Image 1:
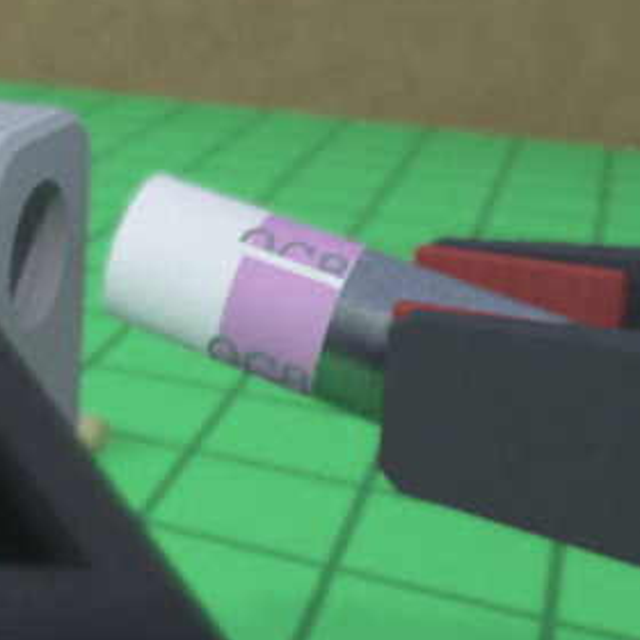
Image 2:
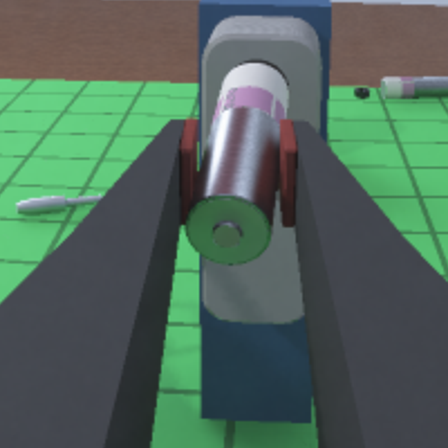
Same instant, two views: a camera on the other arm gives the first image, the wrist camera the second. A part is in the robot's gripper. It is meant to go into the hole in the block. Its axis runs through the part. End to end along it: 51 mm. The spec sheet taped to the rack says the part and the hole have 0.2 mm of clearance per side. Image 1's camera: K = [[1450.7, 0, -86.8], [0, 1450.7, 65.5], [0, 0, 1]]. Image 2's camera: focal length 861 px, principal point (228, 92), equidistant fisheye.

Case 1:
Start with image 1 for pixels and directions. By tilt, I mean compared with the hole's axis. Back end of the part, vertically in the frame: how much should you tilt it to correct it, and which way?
11°, up
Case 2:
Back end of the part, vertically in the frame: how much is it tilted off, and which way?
11°, down
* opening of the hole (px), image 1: (39, 254)
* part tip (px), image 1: (134, 245)
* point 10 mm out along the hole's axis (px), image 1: (138, 270)
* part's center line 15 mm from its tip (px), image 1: (287, 303)
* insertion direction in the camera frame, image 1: [-0.89, -0.10, 0.45]
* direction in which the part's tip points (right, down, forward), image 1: [-0.84, -0.29, 0.45]
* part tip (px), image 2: (255, 92)
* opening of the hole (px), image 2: (256, 91)
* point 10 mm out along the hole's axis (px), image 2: (254, 104)
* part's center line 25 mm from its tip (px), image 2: (243, 153)
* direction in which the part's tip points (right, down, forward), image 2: [0.12, -0.45, 0.89]
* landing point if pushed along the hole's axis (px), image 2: (257, 81)
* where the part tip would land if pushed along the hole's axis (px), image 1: (40, 230)
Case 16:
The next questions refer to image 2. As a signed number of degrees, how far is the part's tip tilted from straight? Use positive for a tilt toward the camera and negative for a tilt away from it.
+11°
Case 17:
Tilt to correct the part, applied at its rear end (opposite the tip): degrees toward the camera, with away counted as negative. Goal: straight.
11°
